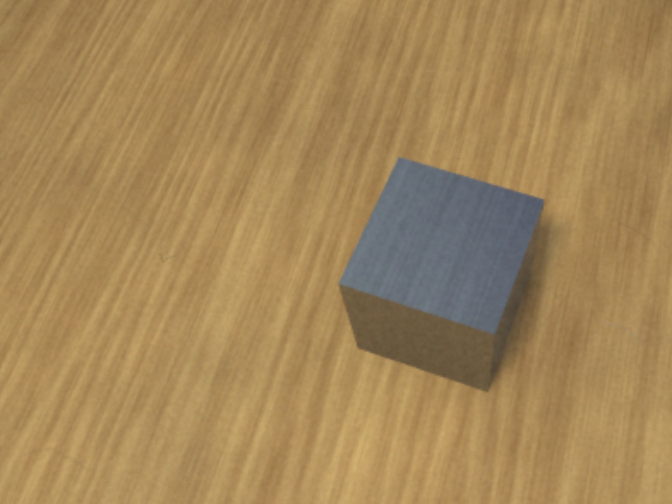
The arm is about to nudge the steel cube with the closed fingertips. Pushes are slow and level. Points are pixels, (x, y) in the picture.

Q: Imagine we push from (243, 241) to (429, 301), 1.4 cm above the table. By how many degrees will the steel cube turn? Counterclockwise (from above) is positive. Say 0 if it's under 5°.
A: 21

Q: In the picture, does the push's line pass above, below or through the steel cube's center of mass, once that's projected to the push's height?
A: Below it

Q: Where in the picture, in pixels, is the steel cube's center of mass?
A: (445, 279)

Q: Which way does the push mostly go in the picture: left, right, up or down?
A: right
